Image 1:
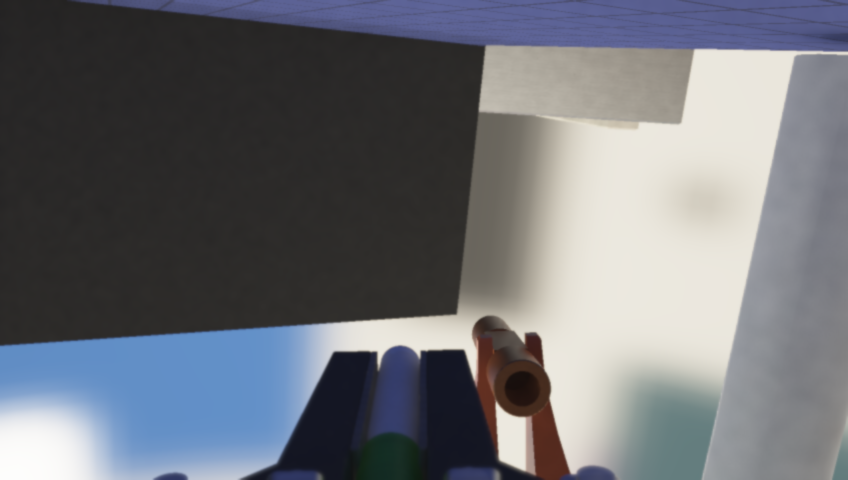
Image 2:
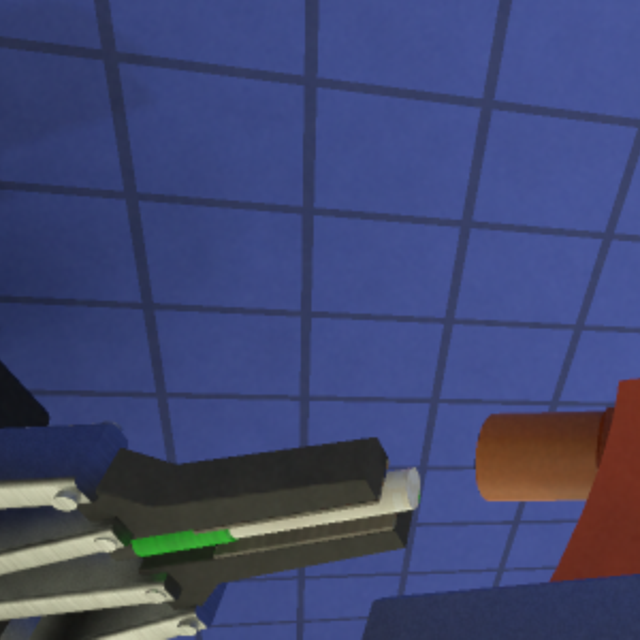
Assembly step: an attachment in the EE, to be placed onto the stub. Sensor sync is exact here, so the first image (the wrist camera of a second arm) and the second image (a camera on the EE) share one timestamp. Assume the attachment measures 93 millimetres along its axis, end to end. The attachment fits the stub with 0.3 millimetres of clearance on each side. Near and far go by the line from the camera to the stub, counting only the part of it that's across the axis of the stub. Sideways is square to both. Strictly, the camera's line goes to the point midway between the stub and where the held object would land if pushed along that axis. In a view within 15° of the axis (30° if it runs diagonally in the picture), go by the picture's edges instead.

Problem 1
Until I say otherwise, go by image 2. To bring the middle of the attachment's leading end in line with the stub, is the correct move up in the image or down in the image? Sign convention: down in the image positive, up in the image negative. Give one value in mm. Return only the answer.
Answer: 4
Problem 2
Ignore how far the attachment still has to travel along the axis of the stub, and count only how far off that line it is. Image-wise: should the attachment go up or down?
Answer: Down
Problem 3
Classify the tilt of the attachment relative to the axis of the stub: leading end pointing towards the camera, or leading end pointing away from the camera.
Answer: away
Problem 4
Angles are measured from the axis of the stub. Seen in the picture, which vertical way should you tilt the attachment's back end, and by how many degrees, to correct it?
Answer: Up, 8°
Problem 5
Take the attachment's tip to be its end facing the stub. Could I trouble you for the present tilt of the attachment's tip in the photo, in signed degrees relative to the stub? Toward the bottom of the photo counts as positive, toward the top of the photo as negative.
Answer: -8°
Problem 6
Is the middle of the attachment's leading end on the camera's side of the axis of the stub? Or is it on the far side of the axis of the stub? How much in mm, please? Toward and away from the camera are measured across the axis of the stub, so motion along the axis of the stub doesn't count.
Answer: 34 mm to the camera's side
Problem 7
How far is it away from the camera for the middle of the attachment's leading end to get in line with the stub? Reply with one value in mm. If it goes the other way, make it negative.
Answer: 34
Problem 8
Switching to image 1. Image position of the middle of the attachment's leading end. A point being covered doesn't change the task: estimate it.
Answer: (522, 388)
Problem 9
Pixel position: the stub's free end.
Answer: (400, 364)
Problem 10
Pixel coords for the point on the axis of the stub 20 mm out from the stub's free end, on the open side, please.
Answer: (403, 334)
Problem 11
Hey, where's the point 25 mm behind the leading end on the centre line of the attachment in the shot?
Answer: (510, 369)
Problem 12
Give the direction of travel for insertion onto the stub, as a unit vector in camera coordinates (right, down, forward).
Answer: [0.00, 0.18, -0.98]
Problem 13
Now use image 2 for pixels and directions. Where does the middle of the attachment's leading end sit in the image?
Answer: (490, 456)
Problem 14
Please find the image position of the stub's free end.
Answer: (413, 488)
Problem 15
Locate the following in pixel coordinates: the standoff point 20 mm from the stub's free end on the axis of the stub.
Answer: (501, 473)
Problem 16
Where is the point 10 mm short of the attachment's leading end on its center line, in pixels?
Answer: (542, 455)
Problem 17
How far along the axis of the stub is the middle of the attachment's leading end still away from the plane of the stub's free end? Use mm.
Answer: 27 mm
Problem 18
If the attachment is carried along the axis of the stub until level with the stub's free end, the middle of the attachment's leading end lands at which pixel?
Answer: (346, 480)
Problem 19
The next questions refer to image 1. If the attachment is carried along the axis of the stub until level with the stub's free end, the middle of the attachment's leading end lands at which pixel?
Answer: (540, 438)
